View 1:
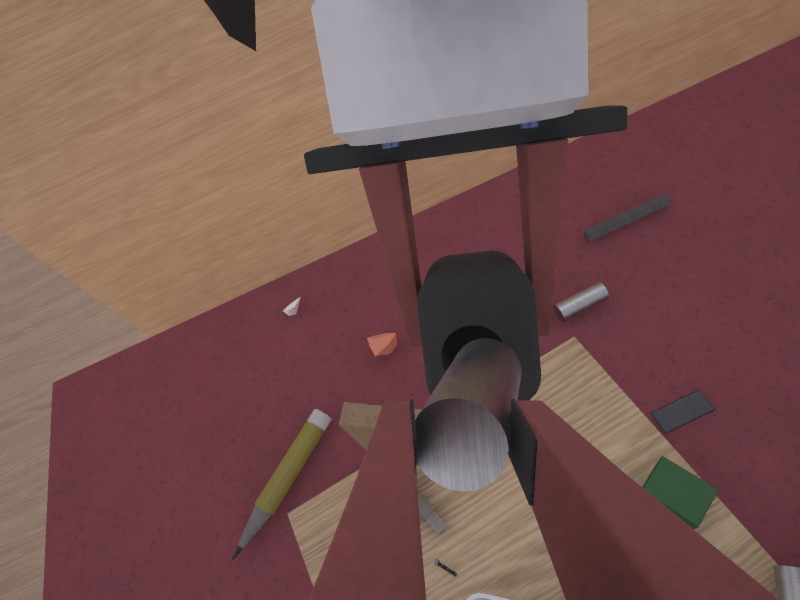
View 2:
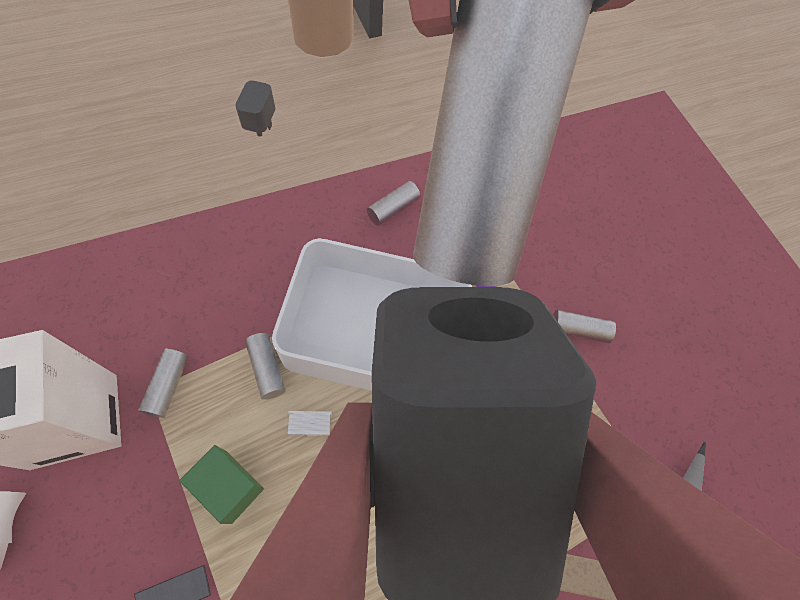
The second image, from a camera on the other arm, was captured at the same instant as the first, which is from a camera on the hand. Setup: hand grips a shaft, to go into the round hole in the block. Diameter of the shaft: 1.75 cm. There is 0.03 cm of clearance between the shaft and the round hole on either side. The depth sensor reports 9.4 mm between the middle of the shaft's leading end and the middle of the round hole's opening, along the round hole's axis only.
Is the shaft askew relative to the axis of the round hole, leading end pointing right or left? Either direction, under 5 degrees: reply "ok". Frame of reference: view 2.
Left
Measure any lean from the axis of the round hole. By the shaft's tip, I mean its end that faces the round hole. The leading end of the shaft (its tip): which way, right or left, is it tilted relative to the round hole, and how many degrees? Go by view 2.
Left, 9°
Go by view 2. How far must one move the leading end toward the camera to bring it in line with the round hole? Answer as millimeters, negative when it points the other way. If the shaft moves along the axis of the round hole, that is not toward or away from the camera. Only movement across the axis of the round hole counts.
0.6
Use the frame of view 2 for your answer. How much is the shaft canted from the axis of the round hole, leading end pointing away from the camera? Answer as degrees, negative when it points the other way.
1
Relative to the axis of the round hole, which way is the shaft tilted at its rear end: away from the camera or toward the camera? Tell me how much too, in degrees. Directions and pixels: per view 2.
1 degree toward
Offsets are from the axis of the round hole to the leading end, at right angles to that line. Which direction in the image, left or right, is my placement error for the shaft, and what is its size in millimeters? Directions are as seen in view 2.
Left, 3.3 mm
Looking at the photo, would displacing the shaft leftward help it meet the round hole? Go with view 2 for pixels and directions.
No
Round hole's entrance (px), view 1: [473, 356]
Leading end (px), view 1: [486, 370]
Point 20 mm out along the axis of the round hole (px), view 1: [475, 382]
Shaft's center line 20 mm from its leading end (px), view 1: [476, 397]
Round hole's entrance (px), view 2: [480, 317]
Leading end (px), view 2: [464, 263]
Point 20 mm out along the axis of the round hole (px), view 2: [488, 202]
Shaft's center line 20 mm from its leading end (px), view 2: [492, 141]
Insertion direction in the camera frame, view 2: [0.00, 0.92, 0.38]
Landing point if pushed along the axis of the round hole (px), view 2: [461, 314]
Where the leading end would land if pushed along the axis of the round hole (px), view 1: [485, 359]
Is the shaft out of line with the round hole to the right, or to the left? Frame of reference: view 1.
right
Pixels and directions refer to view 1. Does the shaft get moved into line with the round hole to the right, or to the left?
left
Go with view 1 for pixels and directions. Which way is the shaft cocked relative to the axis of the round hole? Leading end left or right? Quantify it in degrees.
9 degrees right
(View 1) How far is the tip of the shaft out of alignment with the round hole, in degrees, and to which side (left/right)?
9 degrees, right
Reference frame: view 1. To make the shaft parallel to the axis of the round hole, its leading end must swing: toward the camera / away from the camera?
Toward
